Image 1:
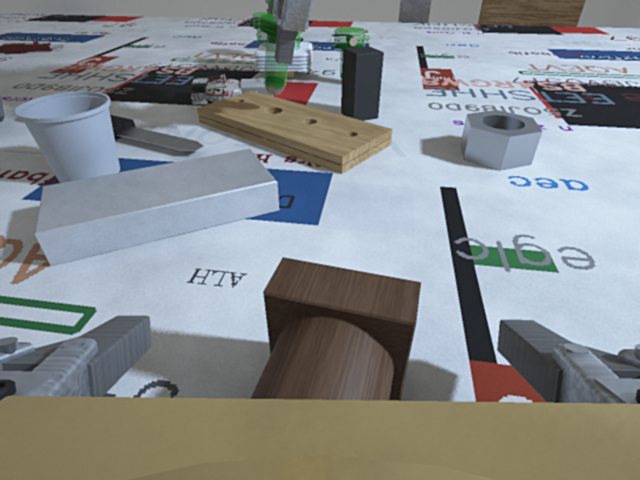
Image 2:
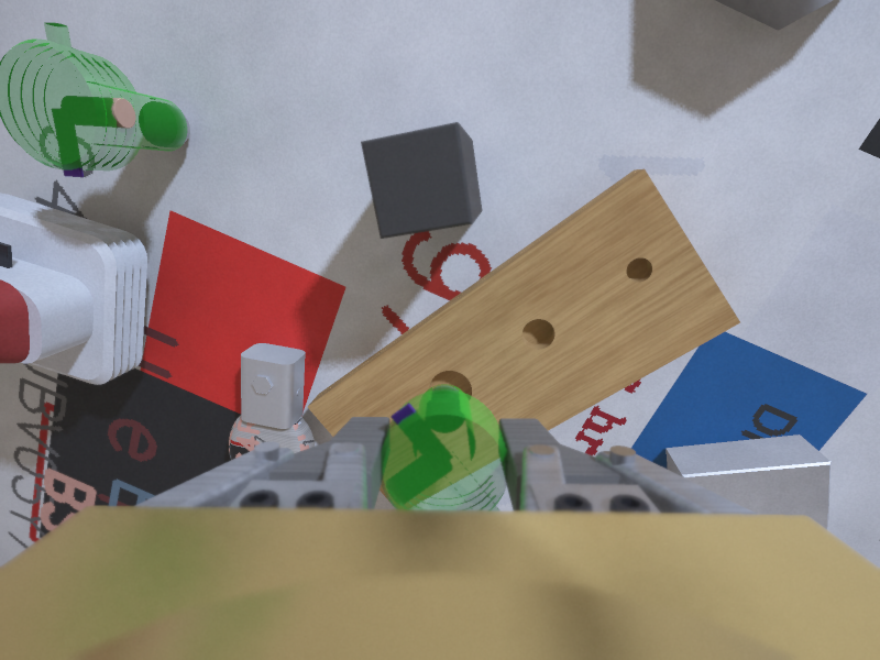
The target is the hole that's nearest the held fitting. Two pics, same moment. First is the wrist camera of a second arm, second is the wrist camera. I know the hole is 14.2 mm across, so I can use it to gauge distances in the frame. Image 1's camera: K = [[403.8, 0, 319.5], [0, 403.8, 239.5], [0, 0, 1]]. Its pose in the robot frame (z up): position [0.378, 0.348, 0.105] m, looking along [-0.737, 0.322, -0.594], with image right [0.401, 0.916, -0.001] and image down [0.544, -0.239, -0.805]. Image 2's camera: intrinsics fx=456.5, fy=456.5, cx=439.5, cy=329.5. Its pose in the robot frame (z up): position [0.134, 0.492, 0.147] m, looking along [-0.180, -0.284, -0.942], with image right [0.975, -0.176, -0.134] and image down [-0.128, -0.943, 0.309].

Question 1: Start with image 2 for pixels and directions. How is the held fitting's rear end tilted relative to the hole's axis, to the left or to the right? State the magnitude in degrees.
5° right

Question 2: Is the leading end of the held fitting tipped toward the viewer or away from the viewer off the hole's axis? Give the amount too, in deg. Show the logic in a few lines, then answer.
If it were straight, the held fitting would be seen about 28° from end-on
It's seen about 19° from end-on
Its rear end leans 28 - 19 = 9° toward the viewer, so its leading end points away from the viewer
So: 9° away

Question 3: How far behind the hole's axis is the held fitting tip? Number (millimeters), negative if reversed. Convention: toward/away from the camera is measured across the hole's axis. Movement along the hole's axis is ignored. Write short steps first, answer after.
Image 2: leading end at (444, 402), hole at (450, 390)
Image 1: leading end at (273, 92), hole at (272, 110)
Let g be the gap along the axis, d the offset away from image 2's camera, and s the offset to the right in image 2
s ≈ -0.9 mm
In image 2 it looks 4.0 mm out along the axis: 0.44 g + 0.9 d + 0.01 s = 4.0
In image 1 it looks 11.9 mm out along the axis: 0.95 g + 0.04 d - 0.32 s = 11.9
Solving: g = 12.3 mm, d = -1.6 mm
So: -1.6

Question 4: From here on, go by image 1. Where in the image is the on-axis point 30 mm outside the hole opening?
(269, 64)

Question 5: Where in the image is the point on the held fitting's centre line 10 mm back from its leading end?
(275, 77)

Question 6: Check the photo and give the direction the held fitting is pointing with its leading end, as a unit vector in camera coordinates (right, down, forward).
[-0.17, 0.74, 0.65]

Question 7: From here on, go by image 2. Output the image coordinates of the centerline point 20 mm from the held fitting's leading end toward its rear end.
(444, 427)

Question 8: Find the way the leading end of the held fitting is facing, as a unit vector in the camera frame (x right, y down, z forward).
[0.01, -0.17, 0.99]

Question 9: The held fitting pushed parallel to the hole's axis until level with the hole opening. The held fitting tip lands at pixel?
(449, 385)

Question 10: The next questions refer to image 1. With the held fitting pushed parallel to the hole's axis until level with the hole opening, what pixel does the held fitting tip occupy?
(274, 110)
